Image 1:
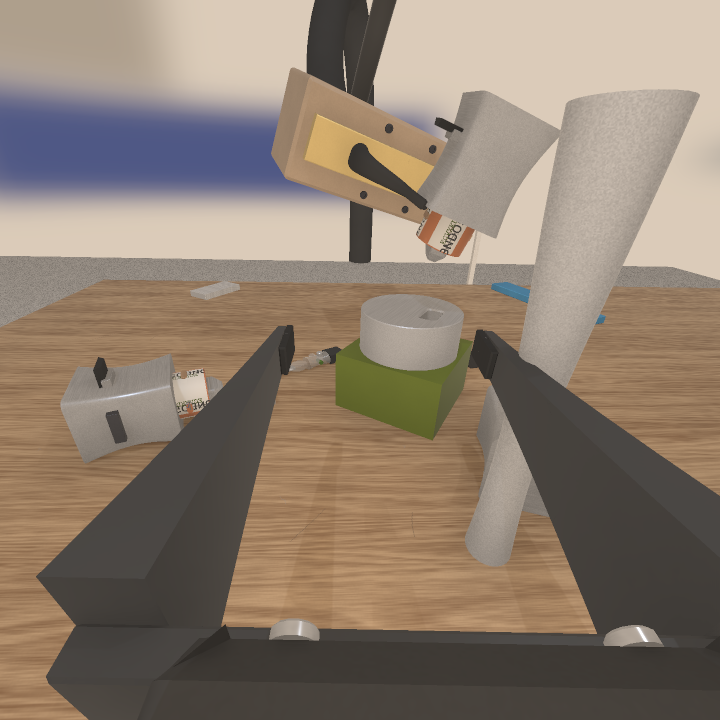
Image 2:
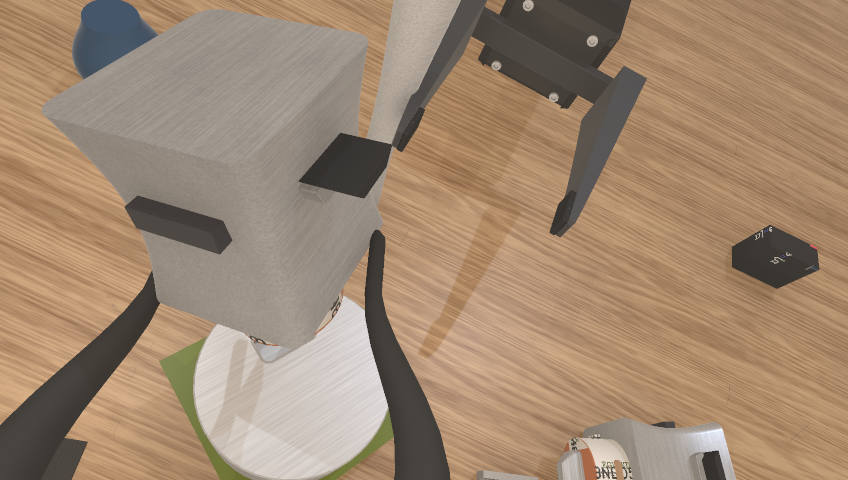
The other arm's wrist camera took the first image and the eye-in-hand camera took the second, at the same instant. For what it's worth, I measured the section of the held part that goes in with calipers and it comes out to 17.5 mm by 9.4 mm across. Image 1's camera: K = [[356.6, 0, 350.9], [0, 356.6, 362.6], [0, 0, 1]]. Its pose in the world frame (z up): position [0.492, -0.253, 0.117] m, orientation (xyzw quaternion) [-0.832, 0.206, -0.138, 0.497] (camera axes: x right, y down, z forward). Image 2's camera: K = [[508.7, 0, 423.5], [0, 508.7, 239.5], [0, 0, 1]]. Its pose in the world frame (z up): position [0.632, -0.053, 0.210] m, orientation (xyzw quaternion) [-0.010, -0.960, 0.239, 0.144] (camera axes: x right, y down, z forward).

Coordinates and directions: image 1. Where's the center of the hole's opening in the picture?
[431, 314]
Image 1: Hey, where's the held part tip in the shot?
[430, 258]
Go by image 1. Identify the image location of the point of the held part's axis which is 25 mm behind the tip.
[454, 213]
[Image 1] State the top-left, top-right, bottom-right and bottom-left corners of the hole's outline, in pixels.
[418, 317], [428, 308], [444, 311], [434, 320]
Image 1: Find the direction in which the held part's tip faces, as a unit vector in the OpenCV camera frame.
[-0.37, 0.75, 0.55]
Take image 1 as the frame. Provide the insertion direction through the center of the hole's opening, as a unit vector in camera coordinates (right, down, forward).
[-0.02, 0.88, 0.47]
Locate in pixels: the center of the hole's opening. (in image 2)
[284, 335]
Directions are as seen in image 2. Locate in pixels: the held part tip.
[296, 317]
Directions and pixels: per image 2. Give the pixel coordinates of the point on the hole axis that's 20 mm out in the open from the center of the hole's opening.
[287, 314]
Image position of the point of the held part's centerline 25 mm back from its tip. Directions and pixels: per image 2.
[277, 254]
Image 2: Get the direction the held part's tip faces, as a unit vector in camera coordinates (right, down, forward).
[0.00, 0.69, 0.72]
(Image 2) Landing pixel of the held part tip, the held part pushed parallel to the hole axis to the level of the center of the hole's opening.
[290, 350]
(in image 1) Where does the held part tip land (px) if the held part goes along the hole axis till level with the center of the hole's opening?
[423, 312]
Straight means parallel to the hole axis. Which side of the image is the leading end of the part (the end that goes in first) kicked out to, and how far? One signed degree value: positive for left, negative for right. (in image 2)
-16°
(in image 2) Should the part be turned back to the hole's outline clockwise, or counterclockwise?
clockwise
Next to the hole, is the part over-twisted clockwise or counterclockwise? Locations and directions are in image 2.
counterclockwise
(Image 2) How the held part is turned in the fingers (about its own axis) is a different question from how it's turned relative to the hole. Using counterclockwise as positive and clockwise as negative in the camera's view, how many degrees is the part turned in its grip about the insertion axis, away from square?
-21°
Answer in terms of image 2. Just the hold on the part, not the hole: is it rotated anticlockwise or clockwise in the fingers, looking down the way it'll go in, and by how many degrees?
Clockwise, 21°
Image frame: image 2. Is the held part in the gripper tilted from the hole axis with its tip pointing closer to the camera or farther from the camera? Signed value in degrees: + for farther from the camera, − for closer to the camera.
-16
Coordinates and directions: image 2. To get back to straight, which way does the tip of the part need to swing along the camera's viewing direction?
Away from the camera
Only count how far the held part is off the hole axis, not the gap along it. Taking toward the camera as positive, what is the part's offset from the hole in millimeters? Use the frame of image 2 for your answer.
4 mm
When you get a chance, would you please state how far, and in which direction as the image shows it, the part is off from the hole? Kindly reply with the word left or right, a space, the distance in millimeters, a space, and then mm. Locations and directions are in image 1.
left 5 mm
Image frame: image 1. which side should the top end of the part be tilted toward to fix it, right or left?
left
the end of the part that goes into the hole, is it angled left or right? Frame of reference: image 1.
left
